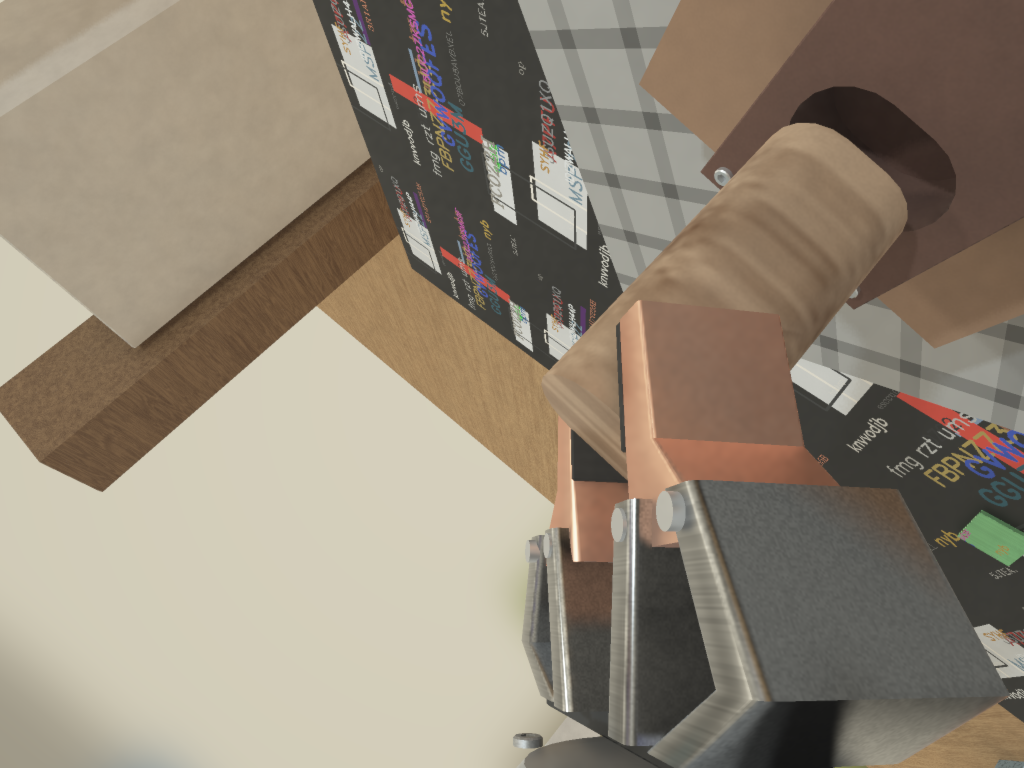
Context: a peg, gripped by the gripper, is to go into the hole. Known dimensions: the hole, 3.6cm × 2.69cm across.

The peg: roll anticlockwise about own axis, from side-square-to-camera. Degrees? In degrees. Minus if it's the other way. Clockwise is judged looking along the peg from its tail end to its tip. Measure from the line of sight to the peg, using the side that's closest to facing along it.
-7

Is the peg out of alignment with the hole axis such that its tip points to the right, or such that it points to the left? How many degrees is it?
0°

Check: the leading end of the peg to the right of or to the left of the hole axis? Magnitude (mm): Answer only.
Left, 2 mm

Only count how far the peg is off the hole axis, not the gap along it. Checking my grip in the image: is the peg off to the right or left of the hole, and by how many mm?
Left, 2 mm

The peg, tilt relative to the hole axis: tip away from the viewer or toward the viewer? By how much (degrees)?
0°
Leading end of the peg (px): (830,188)
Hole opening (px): (866,163)
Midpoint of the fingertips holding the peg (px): (653,356)
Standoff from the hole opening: 11 mm
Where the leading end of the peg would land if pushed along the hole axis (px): (859,156)
